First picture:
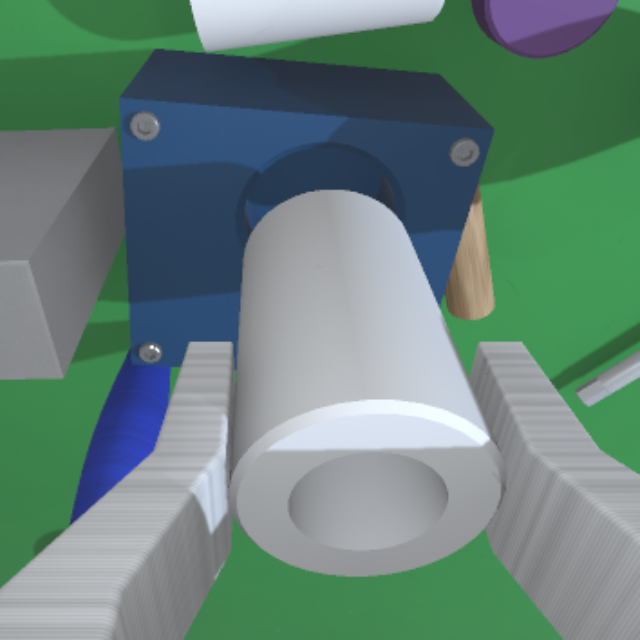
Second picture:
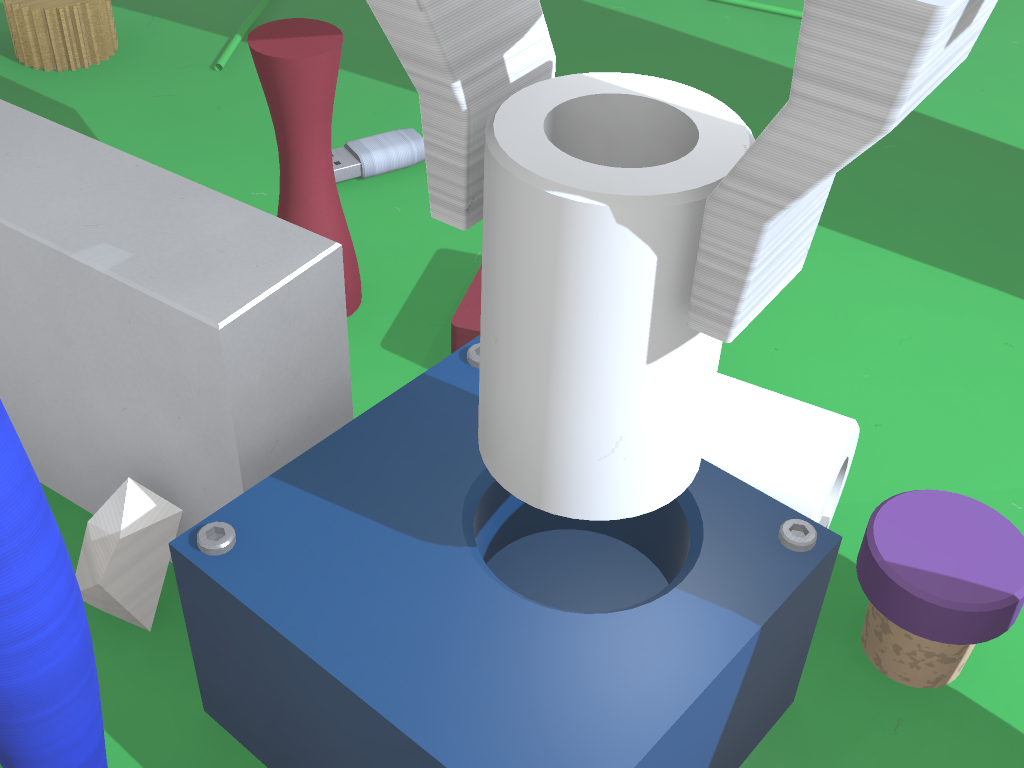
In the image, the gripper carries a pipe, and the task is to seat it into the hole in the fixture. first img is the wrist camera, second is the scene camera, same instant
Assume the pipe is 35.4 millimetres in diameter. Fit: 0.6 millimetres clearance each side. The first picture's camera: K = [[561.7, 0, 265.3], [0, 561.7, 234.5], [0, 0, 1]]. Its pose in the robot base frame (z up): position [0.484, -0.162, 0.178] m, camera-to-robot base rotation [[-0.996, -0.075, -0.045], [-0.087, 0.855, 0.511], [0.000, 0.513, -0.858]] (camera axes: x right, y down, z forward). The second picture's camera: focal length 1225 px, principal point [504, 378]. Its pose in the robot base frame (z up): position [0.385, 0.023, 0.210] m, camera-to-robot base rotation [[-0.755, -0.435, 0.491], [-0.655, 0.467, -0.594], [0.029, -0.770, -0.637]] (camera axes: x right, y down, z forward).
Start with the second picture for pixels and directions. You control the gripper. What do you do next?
It's lined up and straight, so slide it straight in.
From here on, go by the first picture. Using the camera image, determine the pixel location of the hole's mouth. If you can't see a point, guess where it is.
[320, 222]
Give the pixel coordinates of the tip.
[327, 265]
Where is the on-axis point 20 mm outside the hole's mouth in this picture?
[328, 269]
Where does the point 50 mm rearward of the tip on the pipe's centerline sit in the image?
[362, 472]
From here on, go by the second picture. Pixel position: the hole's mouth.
[582, 519]
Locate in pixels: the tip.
[589, 439]
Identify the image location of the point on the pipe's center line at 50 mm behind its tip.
[617, 160]
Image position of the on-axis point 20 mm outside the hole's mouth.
[591, 430]
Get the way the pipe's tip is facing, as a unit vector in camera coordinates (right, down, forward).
[-0.03, 0.77, 0.64]
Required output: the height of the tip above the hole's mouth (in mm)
18 mm
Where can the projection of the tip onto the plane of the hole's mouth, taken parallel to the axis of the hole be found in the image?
[581, 519]
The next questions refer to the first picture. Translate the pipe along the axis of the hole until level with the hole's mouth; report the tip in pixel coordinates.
[320, 222]
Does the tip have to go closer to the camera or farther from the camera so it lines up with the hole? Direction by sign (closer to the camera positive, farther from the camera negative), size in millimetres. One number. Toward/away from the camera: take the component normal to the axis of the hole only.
0
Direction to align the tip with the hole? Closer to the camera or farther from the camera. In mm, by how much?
0 mm
